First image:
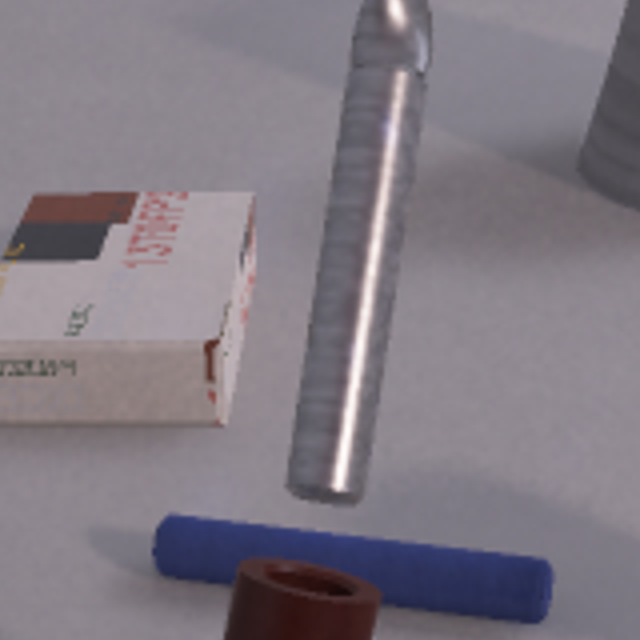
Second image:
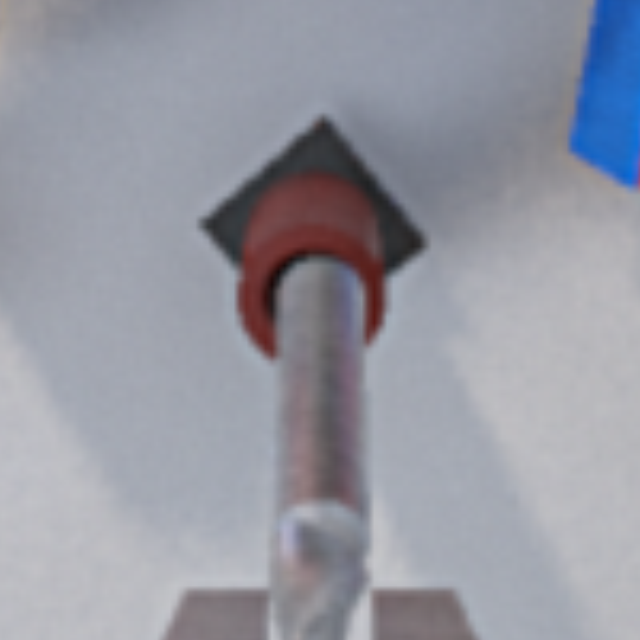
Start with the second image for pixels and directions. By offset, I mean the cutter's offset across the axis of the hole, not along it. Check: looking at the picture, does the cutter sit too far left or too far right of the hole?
Too far right

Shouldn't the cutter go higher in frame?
No

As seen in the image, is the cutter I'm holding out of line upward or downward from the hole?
upward

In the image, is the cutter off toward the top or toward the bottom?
Top

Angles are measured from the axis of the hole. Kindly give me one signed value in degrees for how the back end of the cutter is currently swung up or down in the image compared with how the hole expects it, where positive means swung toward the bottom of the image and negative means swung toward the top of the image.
+17°

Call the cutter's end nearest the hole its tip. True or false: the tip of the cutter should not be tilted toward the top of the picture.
True
